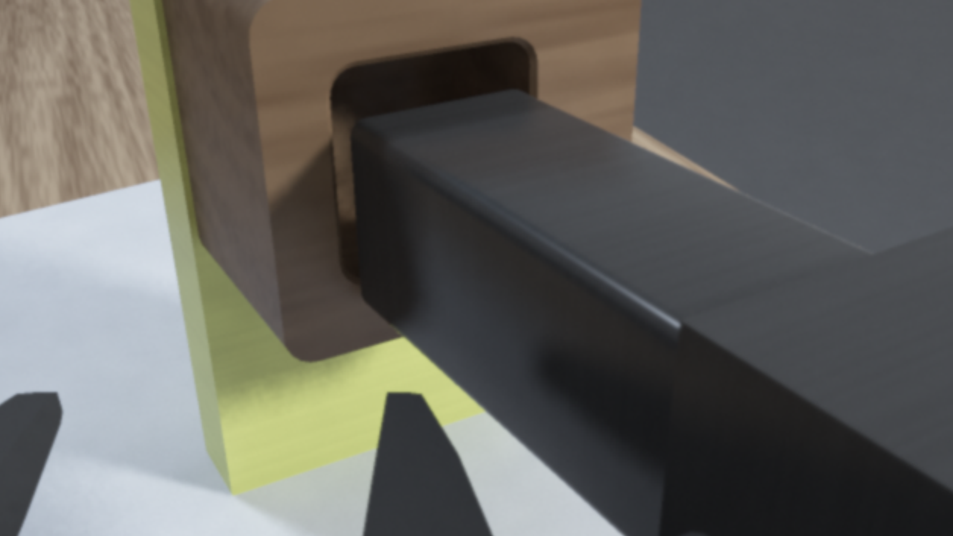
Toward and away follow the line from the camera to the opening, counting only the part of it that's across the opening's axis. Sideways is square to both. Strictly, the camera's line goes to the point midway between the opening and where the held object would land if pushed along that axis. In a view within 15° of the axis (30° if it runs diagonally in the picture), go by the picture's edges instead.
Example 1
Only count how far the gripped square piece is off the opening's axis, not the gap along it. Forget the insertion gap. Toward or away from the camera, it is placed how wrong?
Too far away from the camera
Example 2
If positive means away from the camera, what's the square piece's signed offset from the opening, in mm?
+3.6 mm
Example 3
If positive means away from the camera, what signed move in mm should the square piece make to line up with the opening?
-3.6 mm
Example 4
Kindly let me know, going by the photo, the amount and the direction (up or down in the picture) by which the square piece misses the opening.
Down, 4.4 mm
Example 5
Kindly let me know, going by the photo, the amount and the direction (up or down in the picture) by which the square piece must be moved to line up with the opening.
Up, 4.4 mm
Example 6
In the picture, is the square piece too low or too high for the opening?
It's too low in the picture.
